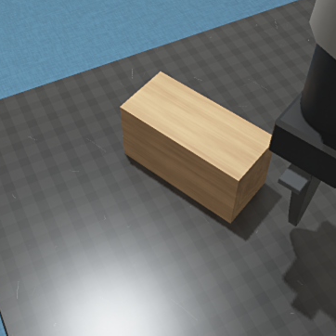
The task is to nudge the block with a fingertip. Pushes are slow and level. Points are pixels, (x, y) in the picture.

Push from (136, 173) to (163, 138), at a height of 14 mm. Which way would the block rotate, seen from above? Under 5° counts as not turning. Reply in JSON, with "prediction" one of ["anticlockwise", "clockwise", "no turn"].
{"prediction": "clockwise"}
